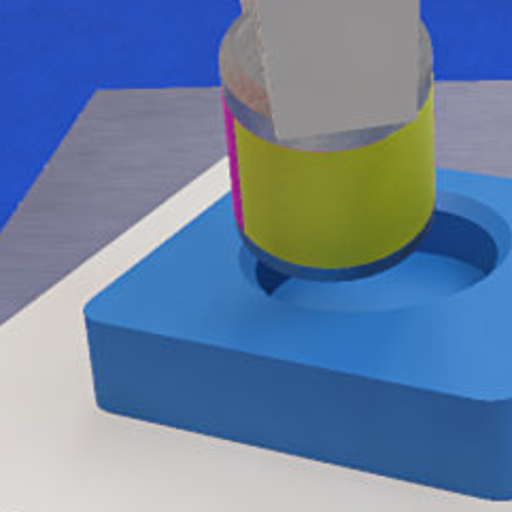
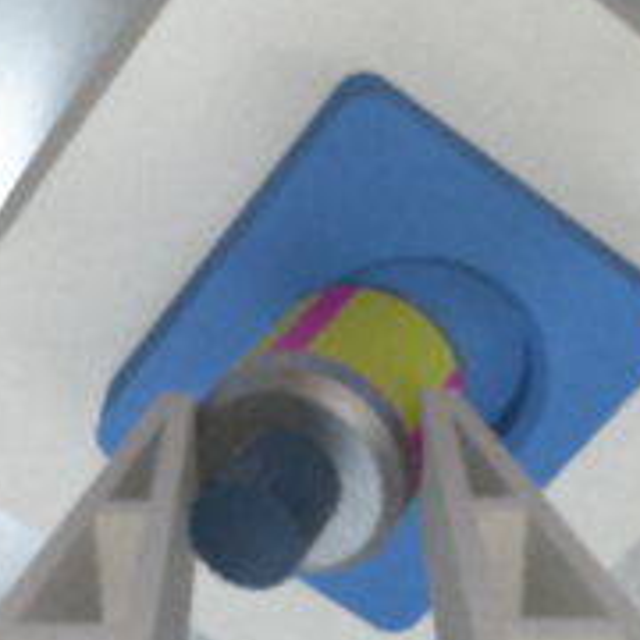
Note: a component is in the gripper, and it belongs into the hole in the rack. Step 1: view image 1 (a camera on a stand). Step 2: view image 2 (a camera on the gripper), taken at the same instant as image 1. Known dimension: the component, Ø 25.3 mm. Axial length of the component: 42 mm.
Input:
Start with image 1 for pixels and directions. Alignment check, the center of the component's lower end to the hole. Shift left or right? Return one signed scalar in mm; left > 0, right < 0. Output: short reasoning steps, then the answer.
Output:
Leading end at (335, 217), hole at (374, 245)
Gap along the axis ≈ 7.5 mm
Pushed straight in, it lands at (340, 271)
Its miss has a component of 36.7 px left
Scale that way ≈ 7.79 px/mm
Offset = 36.7 / 7.79 = 4.7 mm
Final answer: -4.7

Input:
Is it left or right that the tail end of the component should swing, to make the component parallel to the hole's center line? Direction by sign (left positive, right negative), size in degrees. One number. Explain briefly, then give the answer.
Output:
Leading end at (335, 217)
10 mm back along its center line: (331, 160)
If it were straight, that would be at (327, 144)
The difference has a component of 2.7 px right
At about 8.05 px/mm, that's 2.7 / 8.05 = 0.3 mm
Its tail end leans asin(0.3 / 10) = 2° that way, so its leading end points left
Final answer: 2

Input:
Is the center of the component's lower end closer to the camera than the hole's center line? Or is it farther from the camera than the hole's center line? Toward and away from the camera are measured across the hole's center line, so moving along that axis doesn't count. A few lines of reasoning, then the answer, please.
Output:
Image 1: leading end at (335, 217), hole at (374, 245)
Image 2: leading end at (372, 370), hole at (413, 382)
Let g be the gap along the axis, d the offset away from image 1's camera, and s the offset to the right in image 1
s ≈ -4.7 mm
In image 1 it looks 3.9 mm out along the axis: 0.9 g + 0.44 d = 3.9
In image 2 it looks -4.8 mm across the axis (right is positive): 0.96 d - 0.28 s = -4.8
Solving: g = 7.4 mm, d = -6.4 mm
Final answer: Closer

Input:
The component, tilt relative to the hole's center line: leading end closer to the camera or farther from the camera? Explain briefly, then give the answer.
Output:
If it were straight, the component would be seen about 65° from end-on
It's seen about 44° from end-on
Its tail end leans 65 - 44 = 21° closer to the camera, so its leading end points farther from the camera
Final answer: Farther
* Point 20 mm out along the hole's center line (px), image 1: (361, 103)
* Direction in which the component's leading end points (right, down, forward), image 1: [0.05, 0.81, 0.58]
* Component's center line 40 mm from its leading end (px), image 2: (250, 527)
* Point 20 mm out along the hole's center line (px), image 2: (425, 455)
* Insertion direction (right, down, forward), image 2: [0.01, -0.42, 0.91]
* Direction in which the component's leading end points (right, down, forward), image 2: [0.36, -0.39, 0.85]
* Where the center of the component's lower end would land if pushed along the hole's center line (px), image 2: (369, 345)
